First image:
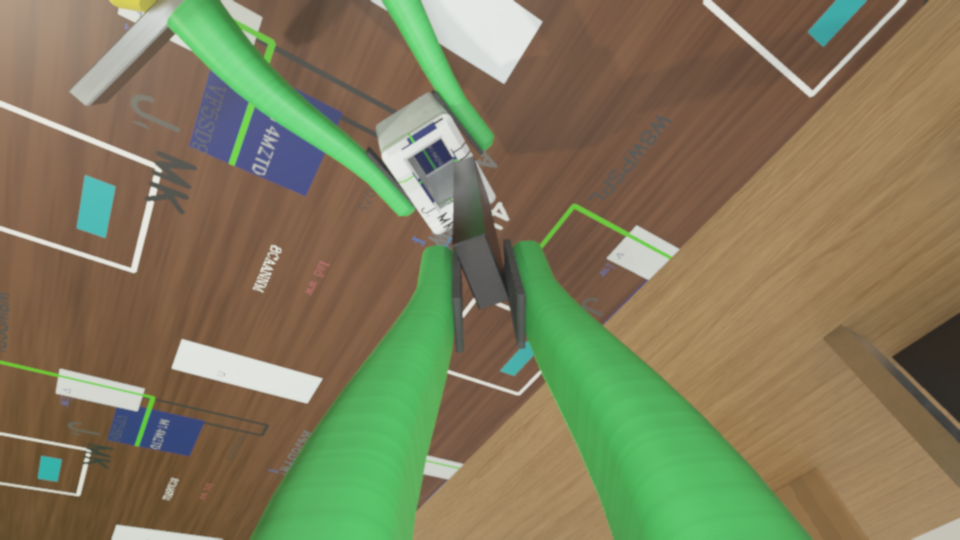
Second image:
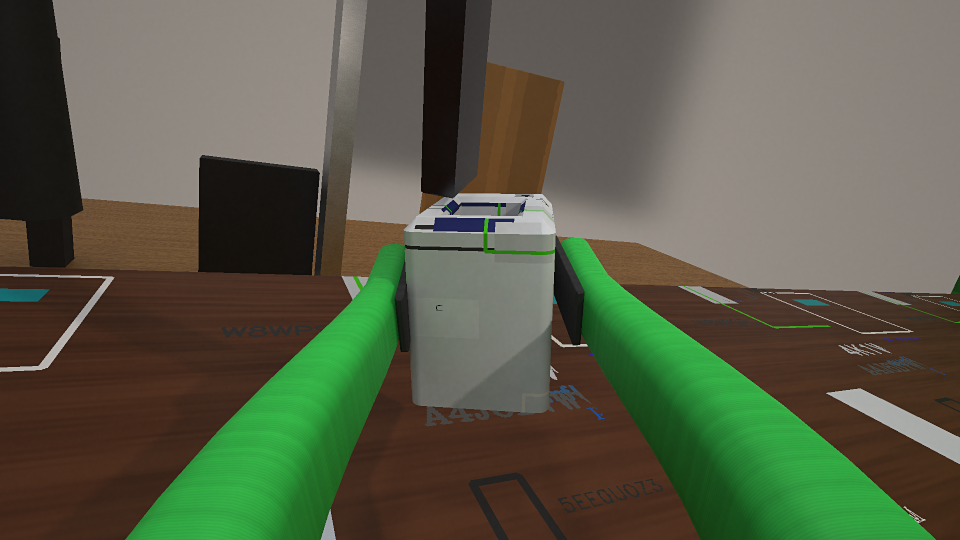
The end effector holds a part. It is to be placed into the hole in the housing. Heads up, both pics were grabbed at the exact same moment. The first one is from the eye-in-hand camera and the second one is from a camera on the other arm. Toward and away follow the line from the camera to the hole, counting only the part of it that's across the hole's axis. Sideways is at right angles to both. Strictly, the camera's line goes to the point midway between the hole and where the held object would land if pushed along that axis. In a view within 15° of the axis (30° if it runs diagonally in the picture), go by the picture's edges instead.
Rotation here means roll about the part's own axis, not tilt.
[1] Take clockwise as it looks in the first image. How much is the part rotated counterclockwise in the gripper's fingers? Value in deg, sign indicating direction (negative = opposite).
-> 18
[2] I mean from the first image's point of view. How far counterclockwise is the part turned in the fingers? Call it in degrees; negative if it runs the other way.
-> 18
